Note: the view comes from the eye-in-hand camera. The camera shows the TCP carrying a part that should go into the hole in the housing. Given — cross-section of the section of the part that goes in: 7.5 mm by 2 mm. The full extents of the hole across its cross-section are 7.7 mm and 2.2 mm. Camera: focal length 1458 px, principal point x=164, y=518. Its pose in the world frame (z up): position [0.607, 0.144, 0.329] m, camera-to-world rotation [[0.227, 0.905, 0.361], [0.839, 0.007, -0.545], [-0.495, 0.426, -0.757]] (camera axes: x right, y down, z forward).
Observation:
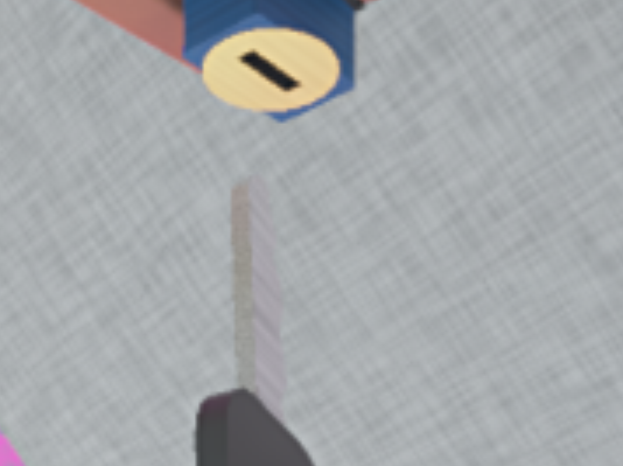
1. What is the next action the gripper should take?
Swing the part's rear end 3° left and 6° to the far side, pivoting on its leading end. Turn it 17° counterclockwise, as seen from its rear end. Move the part 1.4 mm right and 2.9 mm to the near side. Then push it straight in.

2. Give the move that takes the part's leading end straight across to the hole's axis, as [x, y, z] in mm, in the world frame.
[-1.5, 2.6, 1.2]

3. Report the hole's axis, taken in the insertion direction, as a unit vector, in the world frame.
[-0.74, -0.15, -0.65]

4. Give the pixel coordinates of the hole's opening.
x=270, y=71

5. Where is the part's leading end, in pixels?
x=254, y=182

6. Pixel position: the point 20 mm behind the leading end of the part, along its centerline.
x=261, y=357

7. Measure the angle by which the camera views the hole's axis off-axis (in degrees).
55°

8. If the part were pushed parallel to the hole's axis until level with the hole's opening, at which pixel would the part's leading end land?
x=256, y=88
